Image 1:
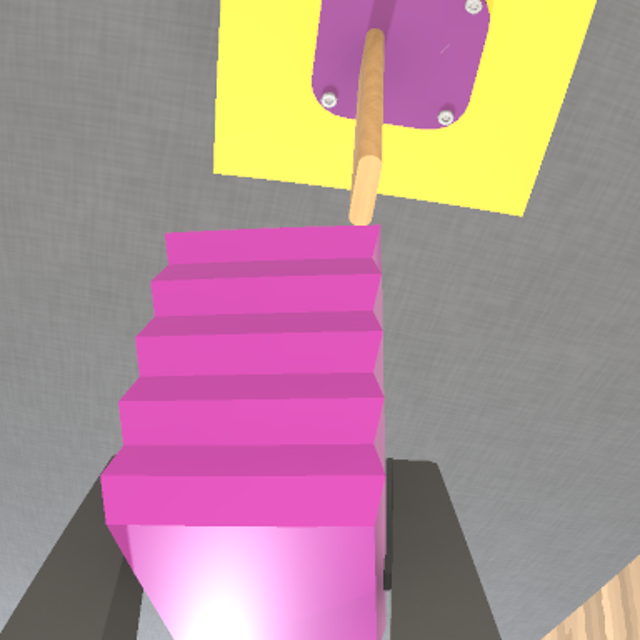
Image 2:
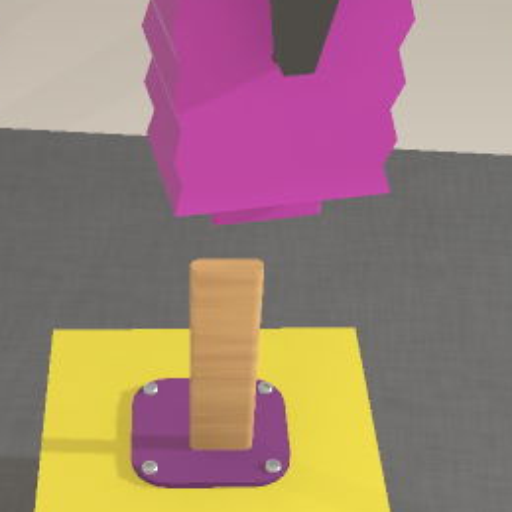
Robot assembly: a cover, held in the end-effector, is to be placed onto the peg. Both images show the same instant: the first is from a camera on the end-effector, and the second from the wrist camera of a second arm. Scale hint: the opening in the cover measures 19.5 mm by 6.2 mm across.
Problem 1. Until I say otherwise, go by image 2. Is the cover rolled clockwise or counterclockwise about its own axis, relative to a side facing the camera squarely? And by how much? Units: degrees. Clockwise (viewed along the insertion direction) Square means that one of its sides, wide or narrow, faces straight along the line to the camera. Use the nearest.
Counterclockwise, 15 degrees
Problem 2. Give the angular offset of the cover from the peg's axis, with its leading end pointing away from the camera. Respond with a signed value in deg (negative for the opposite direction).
-1
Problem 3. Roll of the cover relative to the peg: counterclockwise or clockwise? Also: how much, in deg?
Counterclockwise, 10 degrees
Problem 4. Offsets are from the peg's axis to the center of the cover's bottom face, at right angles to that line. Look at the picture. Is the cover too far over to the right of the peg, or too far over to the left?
right
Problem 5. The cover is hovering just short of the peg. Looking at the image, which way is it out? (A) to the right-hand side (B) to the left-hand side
A
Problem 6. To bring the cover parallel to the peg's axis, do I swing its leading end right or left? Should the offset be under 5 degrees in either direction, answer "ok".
ok
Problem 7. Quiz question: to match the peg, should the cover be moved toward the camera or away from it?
Away from it
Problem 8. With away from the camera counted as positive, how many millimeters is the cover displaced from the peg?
-12 mm
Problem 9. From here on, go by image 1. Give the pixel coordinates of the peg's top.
(365, 192)
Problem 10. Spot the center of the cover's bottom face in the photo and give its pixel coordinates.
(288, 286)
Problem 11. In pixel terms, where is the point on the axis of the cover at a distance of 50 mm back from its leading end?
(266, 522)
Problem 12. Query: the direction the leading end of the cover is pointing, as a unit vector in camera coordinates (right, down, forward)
[0.02, -0.77, 0.63]
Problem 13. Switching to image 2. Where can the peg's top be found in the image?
(227, 264)
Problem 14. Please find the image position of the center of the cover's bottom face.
(261, 208)
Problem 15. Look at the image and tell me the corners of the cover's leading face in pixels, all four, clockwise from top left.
(203, 201), (307, 190), (319, 214), (213, 226)
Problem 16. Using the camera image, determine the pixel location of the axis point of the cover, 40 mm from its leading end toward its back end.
(270, 21)
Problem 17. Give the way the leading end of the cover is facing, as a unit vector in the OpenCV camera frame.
[-0.01, 0.67, 0.74]
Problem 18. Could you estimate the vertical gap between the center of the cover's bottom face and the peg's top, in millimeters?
24 mm
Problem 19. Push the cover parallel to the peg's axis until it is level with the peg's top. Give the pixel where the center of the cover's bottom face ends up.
(255, 297)
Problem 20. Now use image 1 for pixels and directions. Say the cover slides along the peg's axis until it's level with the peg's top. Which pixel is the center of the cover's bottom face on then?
(300, 207)
